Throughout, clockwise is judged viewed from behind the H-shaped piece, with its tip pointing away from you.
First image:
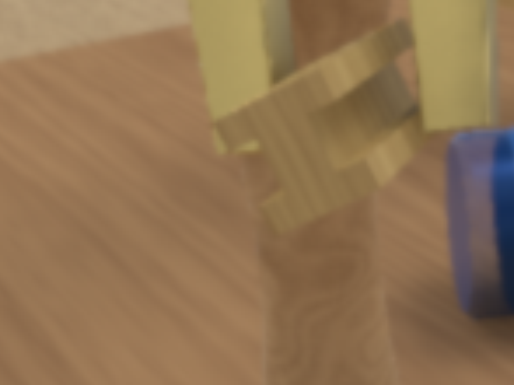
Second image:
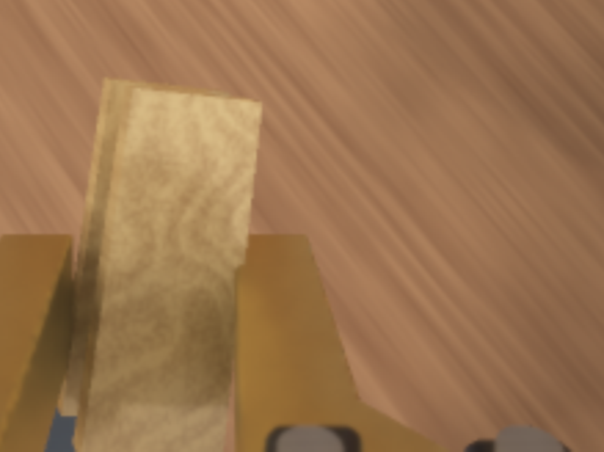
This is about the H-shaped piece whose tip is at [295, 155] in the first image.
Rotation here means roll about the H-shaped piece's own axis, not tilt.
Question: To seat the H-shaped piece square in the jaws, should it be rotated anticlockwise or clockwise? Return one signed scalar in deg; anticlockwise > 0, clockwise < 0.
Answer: +19
